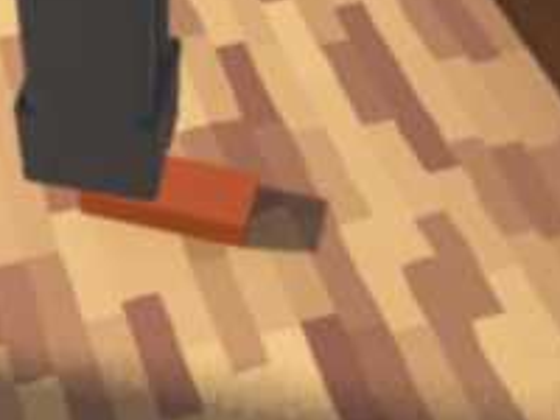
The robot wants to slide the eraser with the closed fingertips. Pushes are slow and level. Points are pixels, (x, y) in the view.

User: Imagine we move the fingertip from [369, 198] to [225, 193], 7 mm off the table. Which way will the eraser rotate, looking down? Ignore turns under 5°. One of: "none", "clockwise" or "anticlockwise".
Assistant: none
